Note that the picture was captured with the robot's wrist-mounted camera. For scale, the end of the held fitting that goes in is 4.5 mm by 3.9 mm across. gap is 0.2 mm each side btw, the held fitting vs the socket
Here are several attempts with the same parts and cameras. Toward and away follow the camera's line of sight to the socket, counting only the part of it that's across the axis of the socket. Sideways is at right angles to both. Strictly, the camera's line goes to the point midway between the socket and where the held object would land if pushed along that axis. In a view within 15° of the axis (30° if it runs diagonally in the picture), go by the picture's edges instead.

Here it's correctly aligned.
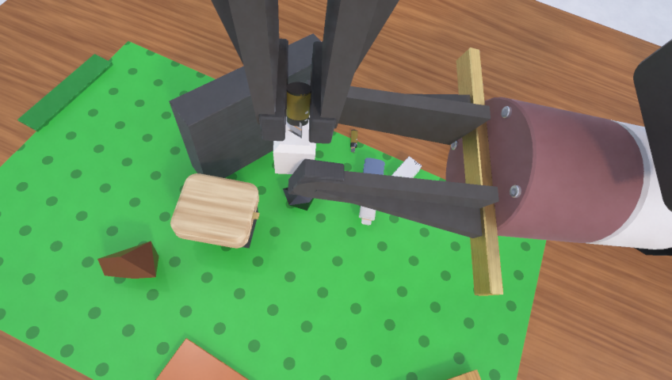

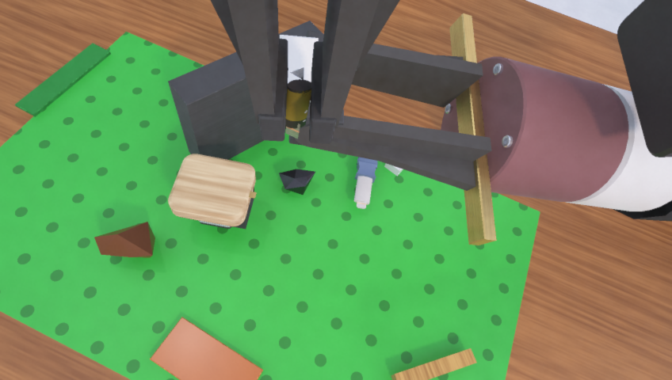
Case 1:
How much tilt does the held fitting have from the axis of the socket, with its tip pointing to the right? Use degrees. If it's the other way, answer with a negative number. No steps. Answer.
-2
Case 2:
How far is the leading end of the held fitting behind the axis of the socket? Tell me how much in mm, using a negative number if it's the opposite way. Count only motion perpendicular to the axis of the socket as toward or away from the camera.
-23.6
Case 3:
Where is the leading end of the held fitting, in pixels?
(293, 133)
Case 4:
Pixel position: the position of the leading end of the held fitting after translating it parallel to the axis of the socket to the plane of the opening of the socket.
(293, 133)

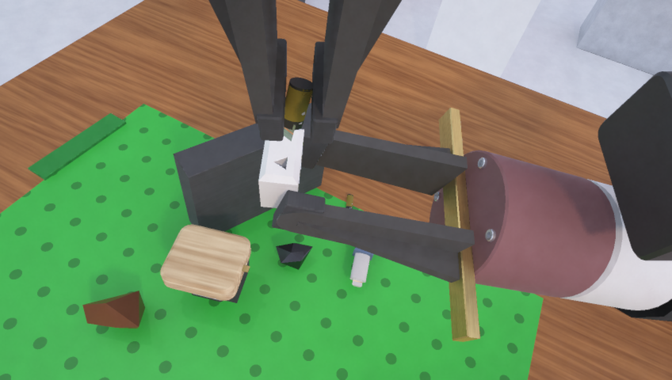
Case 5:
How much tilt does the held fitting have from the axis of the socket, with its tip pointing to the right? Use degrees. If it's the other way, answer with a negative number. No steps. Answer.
-7
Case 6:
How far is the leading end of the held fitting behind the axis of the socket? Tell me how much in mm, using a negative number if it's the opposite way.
1.2
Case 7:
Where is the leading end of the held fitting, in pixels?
(288, 135)
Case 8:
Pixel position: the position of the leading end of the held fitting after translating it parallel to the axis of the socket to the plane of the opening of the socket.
(287, 160)

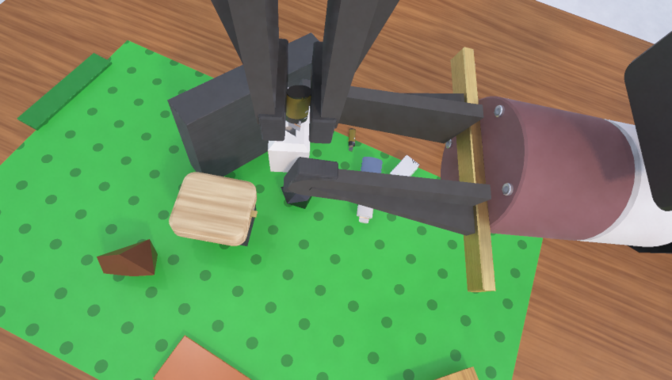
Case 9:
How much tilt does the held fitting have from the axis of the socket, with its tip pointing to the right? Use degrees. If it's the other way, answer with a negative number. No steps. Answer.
-2
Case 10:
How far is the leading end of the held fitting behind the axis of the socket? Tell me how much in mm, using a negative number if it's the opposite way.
0.0
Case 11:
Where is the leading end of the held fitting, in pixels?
(295, 125)
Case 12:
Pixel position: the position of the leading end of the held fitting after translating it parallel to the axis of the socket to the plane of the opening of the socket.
(295, 129)

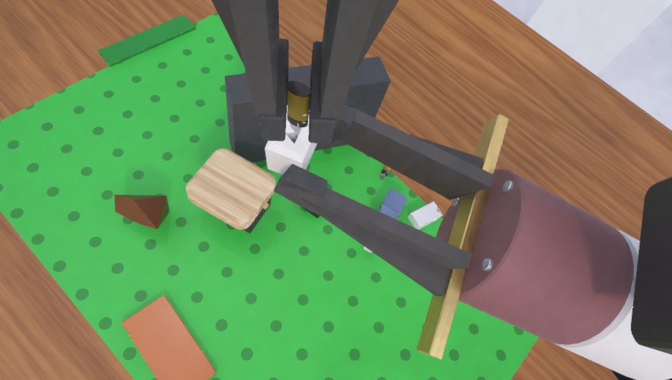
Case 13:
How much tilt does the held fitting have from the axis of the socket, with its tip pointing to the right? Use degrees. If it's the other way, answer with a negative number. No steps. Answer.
0
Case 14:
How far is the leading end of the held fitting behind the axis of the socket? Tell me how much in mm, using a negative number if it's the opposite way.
-1.0
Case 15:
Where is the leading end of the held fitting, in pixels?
(297, 129)
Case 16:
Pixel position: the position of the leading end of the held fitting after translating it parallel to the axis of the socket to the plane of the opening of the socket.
(296, 138)

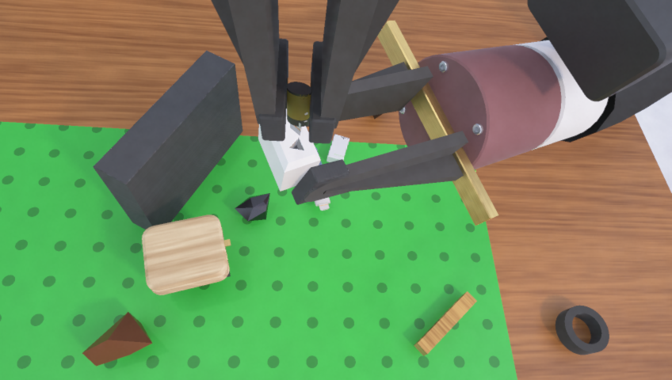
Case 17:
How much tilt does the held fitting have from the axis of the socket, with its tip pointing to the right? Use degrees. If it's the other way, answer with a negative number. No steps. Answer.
5
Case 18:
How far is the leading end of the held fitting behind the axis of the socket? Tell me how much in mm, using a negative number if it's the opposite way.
0.5
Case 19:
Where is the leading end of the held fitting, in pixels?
(297, 129)
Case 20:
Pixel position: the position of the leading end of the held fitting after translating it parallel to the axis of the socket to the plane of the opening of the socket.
(294, 143)

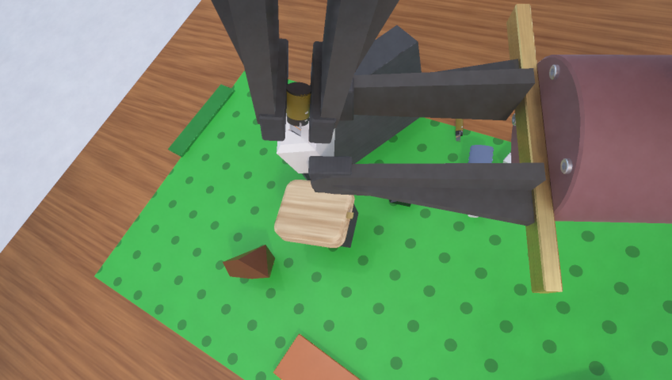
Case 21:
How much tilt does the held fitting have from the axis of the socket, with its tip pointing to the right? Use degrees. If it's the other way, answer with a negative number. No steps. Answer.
-17
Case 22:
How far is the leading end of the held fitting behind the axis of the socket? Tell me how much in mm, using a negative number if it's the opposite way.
-1.2
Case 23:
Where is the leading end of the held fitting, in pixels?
(297, 129)
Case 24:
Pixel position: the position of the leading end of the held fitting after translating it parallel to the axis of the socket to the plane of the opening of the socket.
(298, 131)

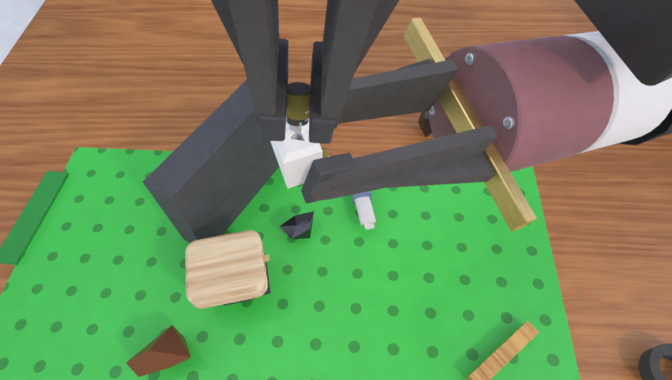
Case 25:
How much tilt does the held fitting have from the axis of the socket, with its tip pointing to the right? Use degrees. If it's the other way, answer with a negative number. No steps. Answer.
-3
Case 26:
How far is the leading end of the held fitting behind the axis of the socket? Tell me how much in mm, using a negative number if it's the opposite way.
0.1
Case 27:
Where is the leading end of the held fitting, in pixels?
(297, 129)
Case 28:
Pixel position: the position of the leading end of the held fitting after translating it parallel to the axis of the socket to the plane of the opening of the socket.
(297, 135)
